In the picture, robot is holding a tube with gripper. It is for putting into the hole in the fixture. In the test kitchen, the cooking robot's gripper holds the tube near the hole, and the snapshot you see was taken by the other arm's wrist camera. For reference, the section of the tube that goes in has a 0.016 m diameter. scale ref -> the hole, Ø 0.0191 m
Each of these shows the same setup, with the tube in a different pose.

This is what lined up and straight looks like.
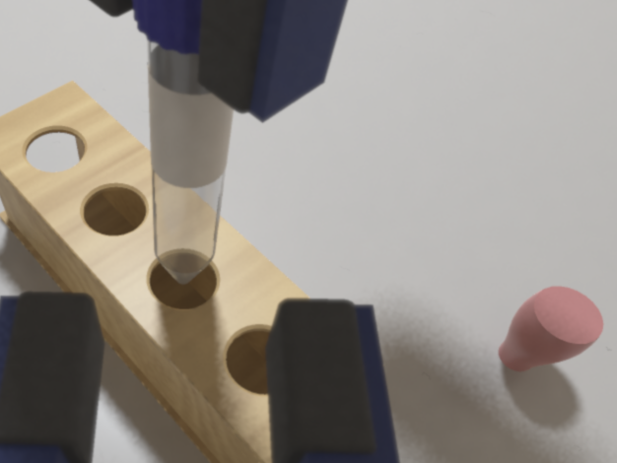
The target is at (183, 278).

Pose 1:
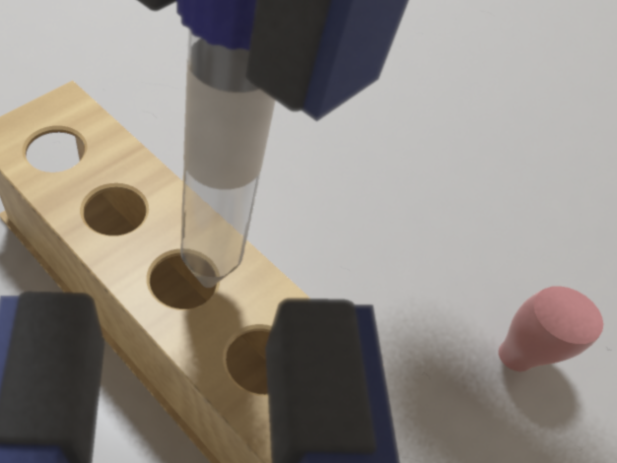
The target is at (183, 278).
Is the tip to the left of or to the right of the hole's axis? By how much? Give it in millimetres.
Right, 7.0 mm

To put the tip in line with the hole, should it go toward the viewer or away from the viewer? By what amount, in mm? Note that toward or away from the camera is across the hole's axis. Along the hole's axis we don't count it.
Away, 2.5 mm

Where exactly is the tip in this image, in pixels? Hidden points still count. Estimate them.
(208, 281)

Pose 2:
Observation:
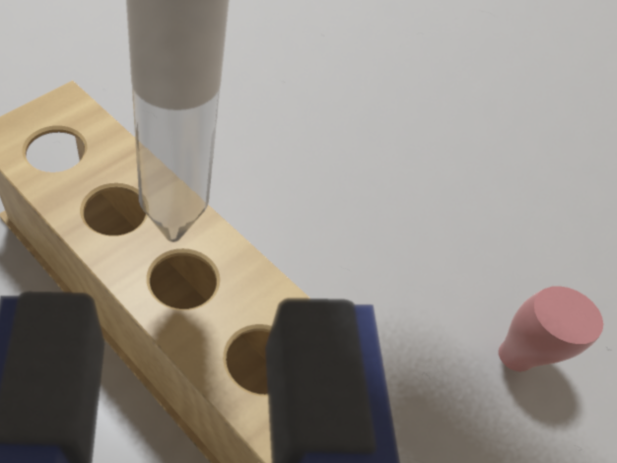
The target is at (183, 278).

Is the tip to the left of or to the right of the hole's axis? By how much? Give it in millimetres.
Left, 3.0 mm

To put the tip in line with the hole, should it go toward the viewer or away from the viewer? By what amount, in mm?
Away, 0.6 mm

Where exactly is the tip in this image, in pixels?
(173, 235)

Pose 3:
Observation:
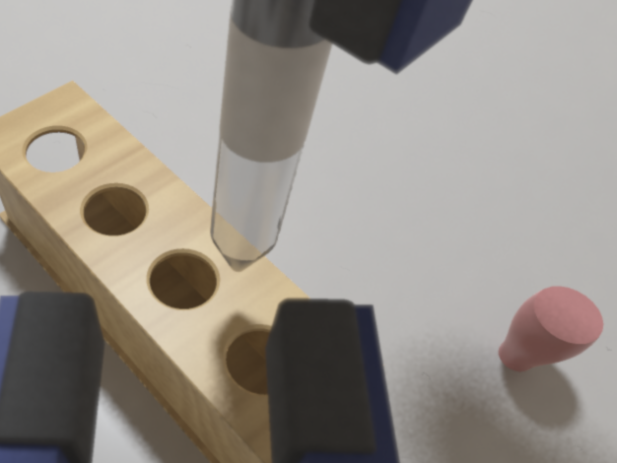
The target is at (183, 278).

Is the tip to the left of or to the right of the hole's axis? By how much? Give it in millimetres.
Right, 14.1 mm

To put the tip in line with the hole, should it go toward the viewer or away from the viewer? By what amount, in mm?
Away, 3.3 mm

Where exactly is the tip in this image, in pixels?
(237, 265)

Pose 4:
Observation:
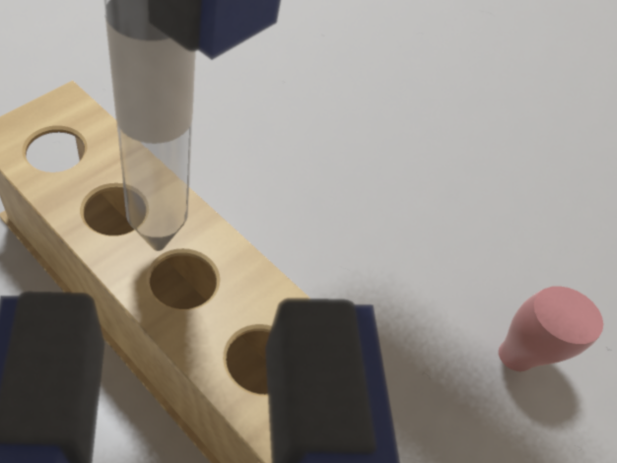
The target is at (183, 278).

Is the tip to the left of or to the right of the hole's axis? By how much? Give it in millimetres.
Left, 7.1 mm

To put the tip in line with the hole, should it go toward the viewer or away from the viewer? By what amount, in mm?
Toward, 7.7 mm

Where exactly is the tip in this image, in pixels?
(158, 245)

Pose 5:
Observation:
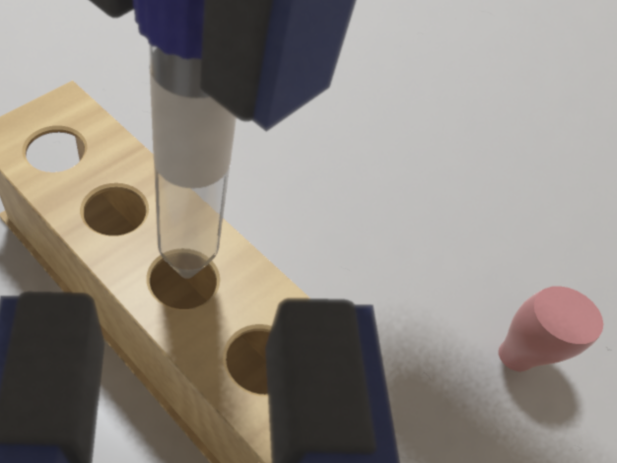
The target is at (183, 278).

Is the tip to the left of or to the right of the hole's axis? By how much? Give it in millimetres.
Right, 1.0 mm

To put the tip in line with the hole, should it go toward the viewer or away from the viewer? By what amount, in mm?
Toward, 1.2 mm

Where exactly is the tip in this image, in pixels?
(187, 272)

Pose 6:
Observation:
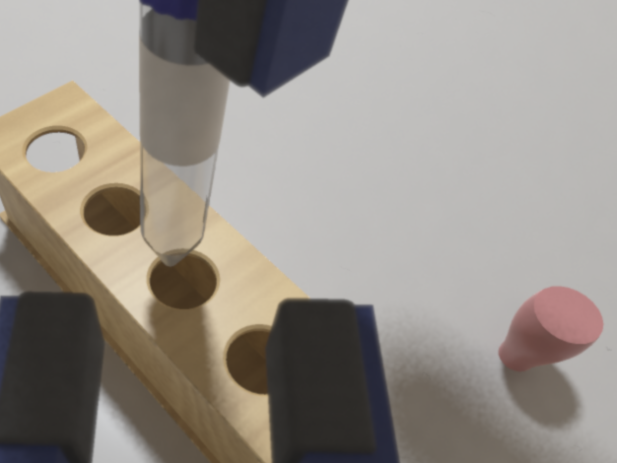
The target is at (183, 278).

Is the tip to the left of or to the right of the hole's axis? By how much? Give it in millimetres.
Left, 3.8 mm

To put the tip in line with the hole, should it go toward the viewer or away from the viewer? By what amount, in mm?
Toward, 1.1 mm

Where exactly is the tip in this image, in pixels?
(170, 260)

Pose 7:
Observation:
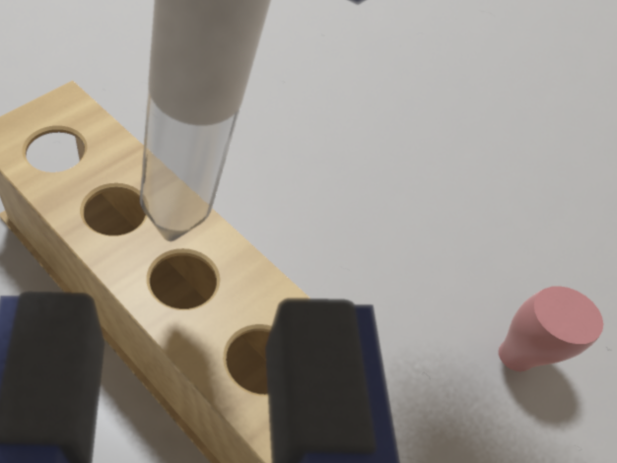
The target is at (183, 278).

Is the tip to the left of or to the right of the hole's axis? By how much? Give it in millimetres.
Left, 3.7 mm

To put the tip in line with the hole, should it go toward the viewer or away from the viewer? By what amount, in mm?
Away, 3.5 mm

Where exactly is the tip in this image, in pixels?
(170, 234)
